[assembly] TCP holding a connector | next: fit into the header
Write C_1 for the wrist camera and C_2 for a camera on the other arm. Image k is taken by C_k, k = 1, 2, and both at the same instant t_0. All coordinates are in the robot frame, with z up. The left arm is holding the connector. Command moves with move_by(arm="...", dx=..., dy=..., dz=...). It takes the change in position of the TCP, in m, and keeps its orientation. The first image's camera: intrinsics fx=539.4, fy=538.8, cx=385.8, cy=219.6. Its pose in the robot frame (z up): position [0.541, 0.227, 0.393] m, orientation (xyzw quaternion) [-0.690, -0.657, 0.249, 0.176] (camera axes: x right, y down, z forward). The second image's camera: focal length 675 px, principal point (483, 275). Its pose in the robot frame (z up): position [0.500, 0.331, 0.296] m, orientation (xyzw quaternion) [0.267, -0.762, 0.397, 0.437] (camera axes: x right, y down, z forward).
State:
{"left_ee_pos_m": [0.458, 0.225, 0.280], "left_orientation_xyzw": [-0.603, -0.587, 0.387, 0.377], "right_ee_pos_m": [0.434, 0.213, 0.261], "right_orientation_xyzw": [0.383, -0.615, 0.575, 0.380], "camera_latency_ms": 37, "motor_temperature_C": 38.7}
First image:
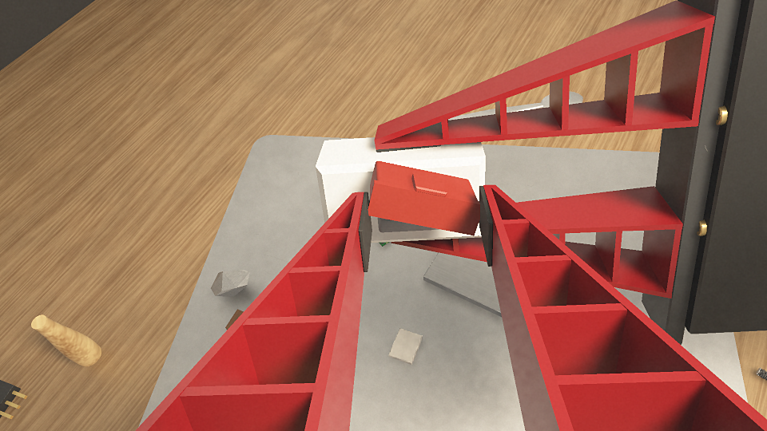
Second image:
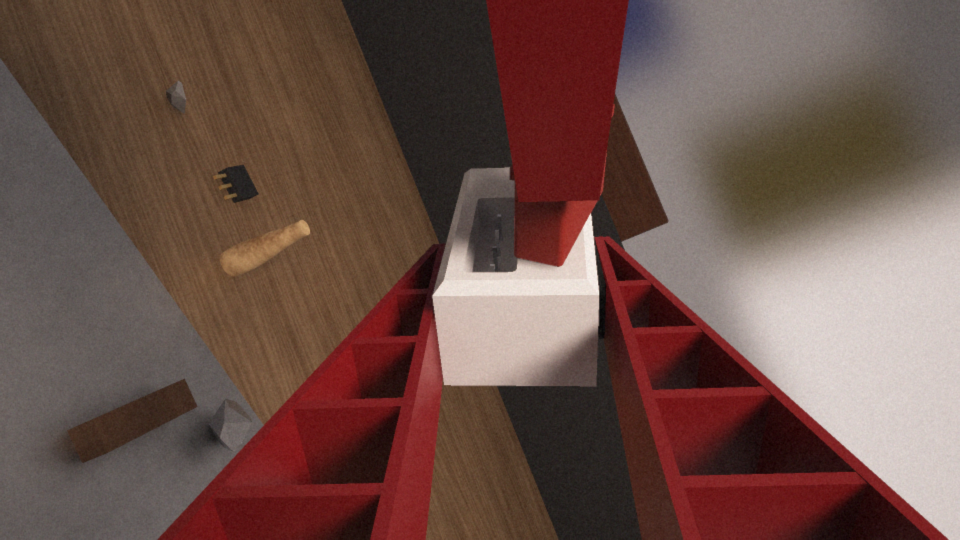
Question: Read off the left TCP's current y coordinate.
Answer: 0.225 m
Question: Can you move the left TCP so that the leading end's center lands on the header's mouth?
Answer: move_by(arm="left", dx=0.004, dy=0.000, dz=-0.011)
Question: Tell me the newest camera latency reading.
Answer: 37 ms
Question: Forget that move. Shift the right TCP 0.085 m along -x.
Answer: move_by(arm="right", dx=-0.085, dy=0.000, dz=0.000)
